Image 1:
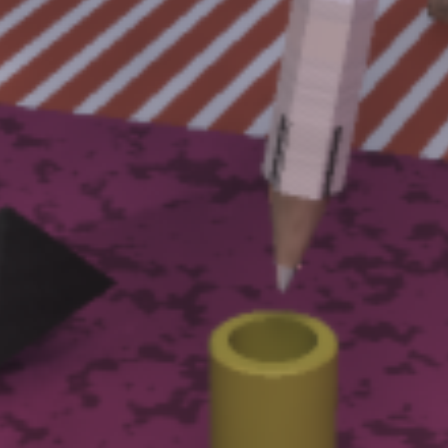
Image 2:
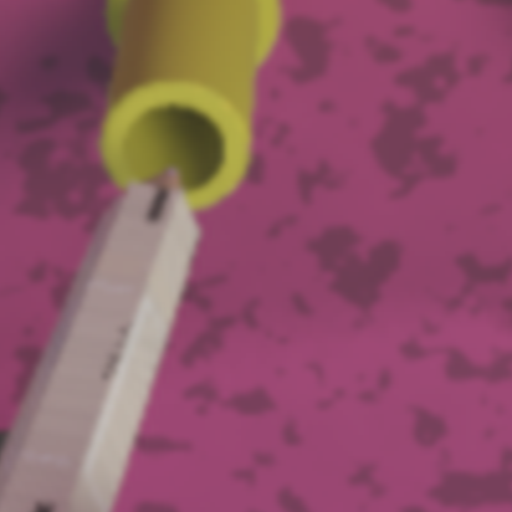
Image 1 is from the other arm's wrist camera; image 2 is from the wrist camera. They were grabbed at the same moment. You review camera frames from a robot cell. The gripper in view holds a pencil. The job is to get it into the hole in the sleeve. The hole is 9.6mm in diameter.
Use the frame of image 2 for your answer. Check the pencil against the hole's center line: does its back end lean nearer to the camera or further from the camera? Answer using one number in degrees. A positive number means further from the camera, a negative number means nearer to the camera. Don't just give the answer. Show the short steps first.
Leading end at (170, 172)
50 mm back along its center line: (79, 415)
If it were straight, that would be at (127, 501)
The difference has a component of 75.0 px nearer to the camera
At about 11.23 px/mm, that's 75.0 / 11.23 = 6.7 mm
Its back end leans asin(6.7 / 50) = 8° that way, so its leading end points further from the camera
=> -8
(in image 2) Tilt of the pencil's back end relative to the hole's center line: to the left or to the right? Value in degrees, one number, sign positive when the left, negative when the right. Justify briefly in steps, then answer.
Leading end at (170, 172)
50 mm back along its center line: (79, 415)
If it were straight, that would be at (127, 501)
The difference has a component of 57.6 px to the left
At about 13.82 px/mm, that's 57.6 / 13.82 = 4.2 mm
Its back end leans asin(4.2 / 50) = 5° that way, so its leading end points to the right
=> 5
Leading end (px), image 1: (282, 288)
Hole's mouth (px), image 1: (273, 340)
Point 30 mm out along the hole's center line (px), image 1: (273, 83)
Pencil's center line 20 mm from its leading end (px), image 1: (313, 119)
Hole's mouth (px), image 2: (174, 149)
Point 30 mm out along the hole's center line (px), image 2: (152, 321)
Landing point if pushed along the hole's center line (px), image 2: (175, 138)
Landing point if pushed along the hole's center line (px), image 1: (282, 343)
